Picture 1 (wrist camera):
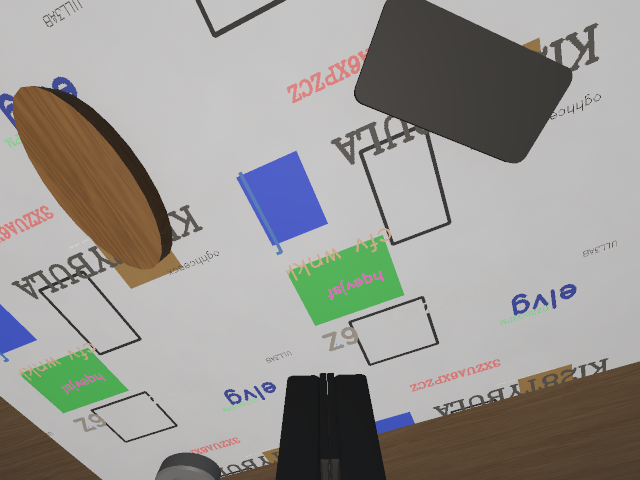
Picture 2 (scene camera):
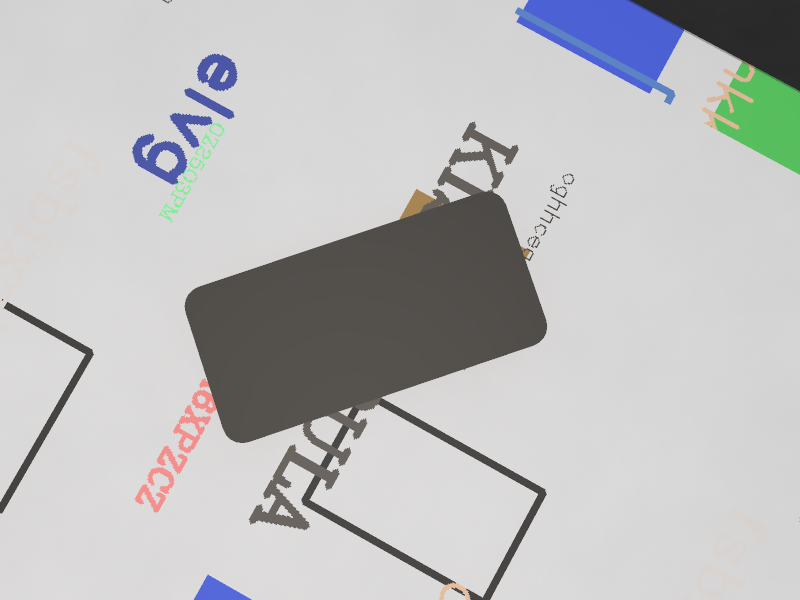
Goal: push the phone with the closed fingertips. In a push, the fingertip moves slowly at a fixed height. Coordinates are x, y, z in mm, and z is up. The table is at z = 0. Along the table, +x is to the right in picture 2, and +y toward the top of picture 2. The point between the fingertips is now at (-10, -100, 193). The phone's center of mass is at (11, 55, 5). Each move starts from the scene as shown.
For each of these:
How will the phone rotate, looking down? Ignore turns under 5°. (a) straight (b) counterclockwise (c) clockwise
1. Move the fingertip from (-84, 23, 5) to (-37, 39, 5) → a
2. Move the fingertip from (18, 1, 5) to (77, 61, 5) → b
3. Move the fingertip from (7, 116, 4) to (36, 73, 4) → c
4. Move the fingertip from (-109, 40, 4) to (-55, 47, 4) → a
